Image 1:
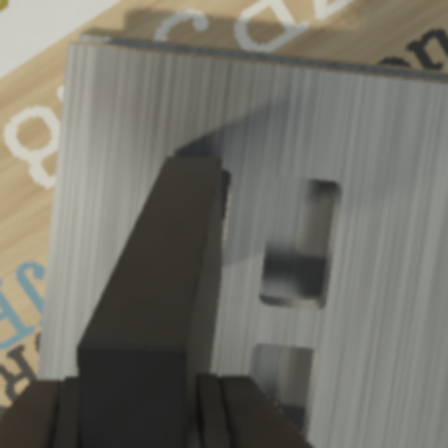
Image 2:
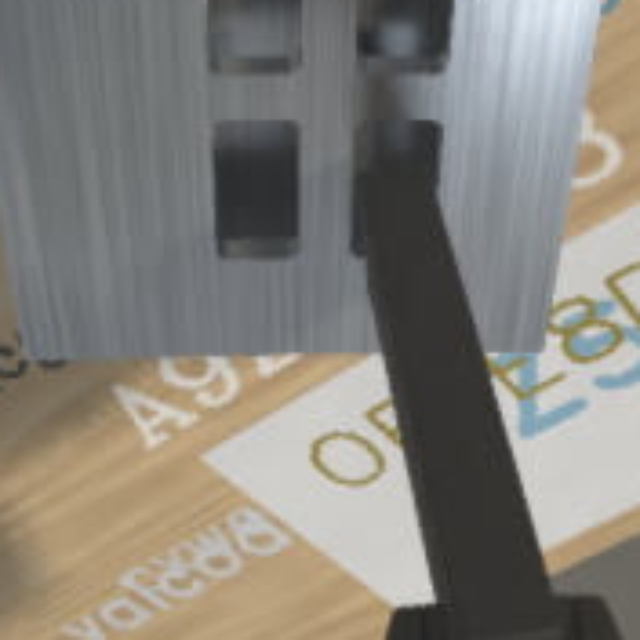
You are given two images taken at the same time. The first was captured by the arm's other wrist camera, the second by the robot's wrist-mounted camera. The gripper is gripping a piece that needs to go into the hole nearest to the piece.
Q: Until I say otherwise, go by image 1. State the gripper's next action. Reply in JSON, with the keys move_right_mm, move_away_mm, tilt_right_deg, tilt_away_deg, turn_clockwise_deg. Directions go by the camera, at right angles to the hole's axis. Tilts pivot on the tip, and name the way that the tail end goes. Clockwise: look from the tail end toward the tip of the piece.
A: {"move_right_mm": -0.5, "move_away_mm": 3.8, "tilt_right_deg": 5, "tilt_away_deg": 1, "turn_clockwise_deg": 7}
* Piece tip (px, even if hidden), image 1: [193, 217]
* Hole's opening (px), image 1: [191, 232]
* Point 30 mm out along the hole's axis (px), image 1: [195, 291]
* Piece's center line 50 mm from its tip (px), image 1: [165, 328]
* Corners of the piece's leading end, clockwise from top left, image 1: [167, 158], [219, 159], [219, 276], [168, 274]
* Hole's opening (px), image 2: [395, 191]
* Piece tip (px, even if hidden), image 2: [396, 227]
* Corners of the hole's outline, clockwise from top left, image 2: [353, 119], [444, 120], [432, 258], [349, 258]
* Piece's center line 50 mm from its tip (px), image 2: [460, 481]
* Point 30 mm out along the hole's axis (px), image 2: [408, 327]
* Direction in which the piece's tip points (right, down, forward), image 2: [-0.17, -0.76, 0.63]
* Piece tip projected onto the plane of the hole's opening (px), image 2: [394, 212]
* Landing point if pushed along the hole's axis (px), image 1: [193, 212]
